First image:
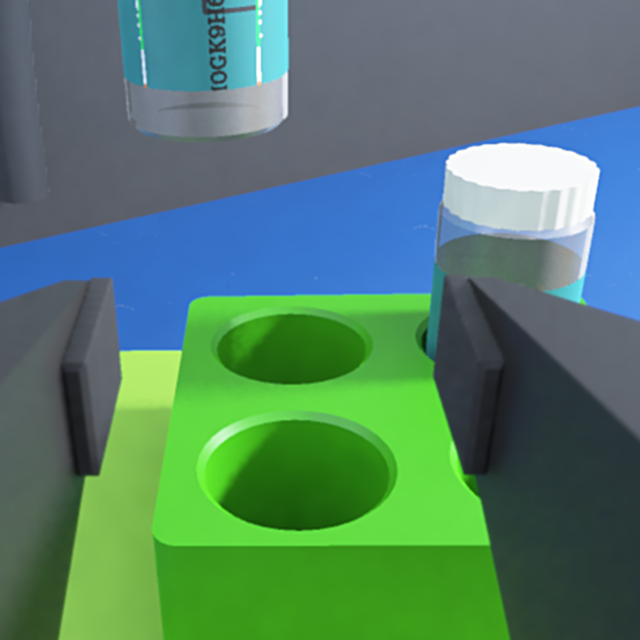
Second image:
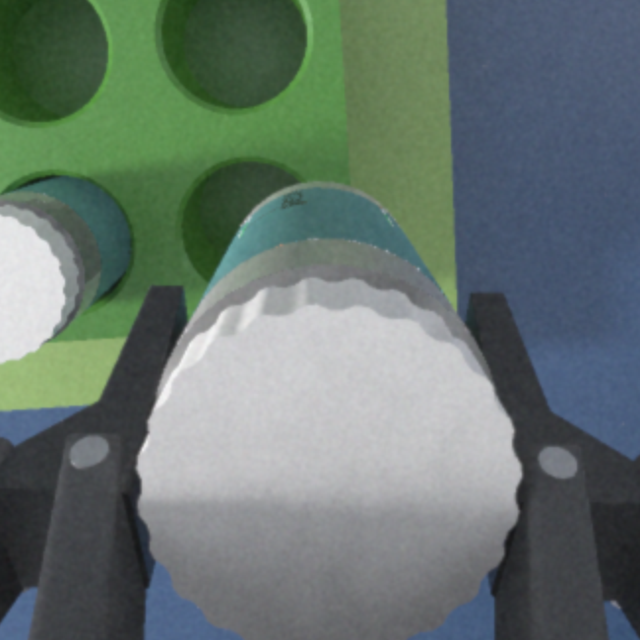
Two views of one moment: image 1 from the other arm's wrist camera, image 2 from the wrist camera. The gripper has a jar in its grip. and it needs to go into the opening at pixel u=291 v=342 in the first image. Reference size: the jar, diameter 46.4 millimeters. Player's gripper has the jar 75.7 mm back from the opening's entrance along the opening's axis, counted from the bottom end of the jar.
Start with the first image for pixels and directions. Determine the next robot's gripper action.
Shift the jar 24 mm right and 2 mm farther from the camera. Then slide it straight in.
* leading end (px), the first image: (208, 120)
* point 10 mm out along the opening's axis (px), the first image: (291, 316)
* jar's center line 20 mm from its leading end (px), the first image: (205, 49)
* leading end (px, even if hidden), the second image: (320, 270)
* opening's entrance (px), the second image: (250, 232)
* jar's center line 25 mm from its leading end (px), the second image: (321, 296)
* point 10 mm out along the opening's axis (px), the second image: (248, 237)
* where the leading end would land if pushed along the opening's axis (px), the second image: (318, 220)
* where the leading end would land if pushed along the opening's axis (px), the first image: (218, 347)
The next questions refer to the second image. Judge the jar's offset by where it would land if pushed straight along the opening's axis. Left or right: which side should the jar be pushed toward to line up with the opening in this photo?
left
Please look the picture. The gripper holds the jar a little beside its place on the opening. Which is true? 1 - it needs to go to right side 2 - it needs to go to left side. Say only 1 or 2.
2
